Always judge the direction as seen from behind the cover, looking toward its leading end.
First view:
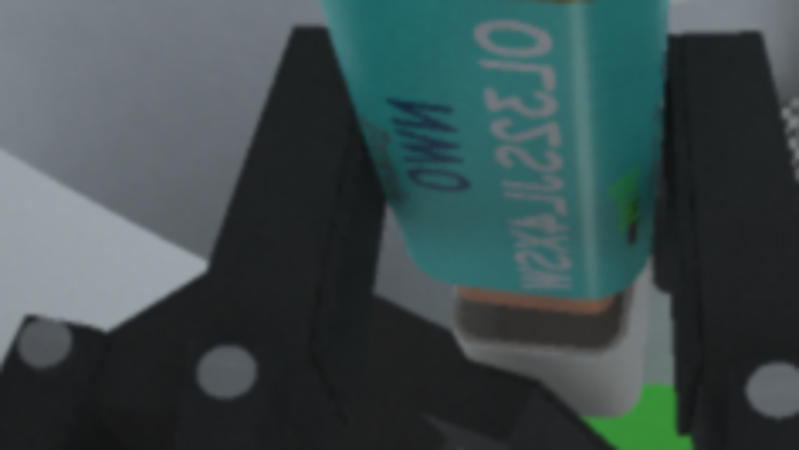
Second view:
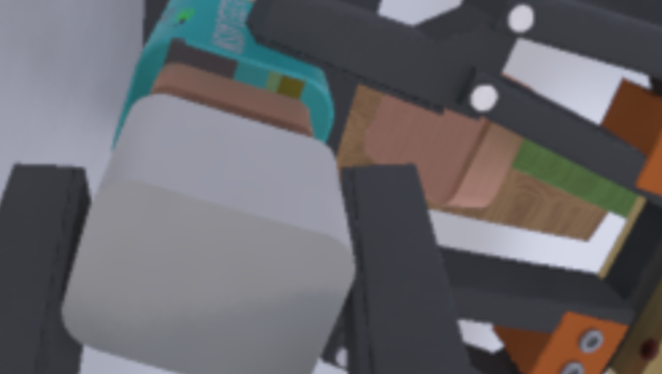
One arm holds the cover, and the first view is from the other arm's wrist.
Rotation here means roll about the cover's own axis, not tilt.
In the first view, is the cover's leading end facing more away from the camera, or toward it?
Toward
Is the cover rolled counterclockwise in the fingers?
No
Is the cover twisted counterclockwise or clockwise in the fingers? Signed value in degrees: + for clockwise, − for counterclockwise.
18
